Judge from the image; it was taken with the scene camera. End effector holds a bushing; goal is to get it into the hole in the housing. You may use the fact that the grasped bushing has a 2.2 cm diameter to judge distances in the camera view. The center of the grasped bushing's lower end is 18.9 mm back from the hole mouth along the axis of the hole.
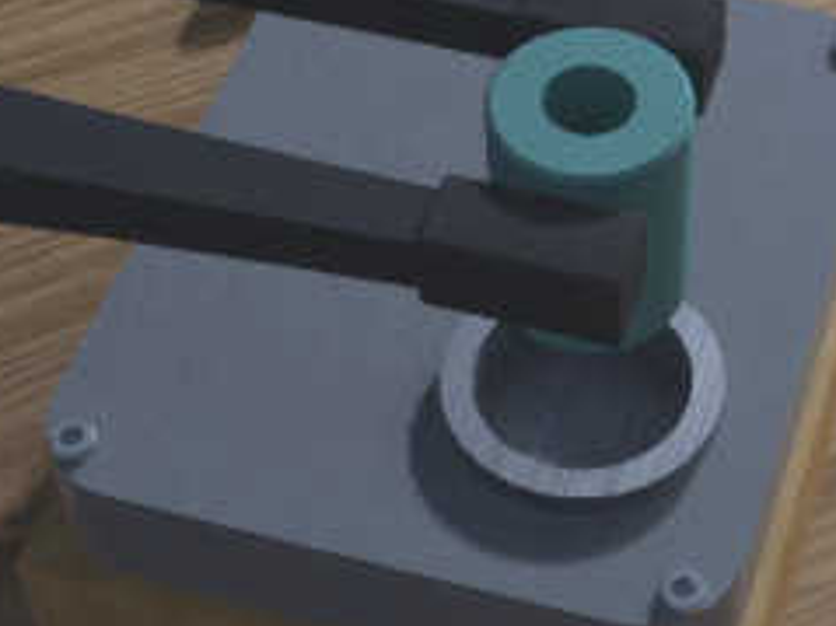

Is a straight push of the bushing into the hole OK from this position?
Yes. It's lined up and straight, so slide it straight in.
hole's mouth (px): [582, 377]
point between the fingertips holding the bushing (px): [675, 166]
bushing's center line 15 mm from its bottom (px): [590, 189]
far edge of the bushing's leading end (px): [590, 200]
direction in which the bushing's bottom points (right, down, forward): [-0.03, 0.64, 0.77]
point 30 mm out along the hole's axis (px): [580, 217]
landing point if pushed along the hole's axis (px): [592, 372]
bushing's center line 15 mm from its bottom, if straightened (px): [590, 189]
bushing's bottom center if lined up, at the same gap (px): [581, 279]
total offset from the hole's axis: 1.3 mm
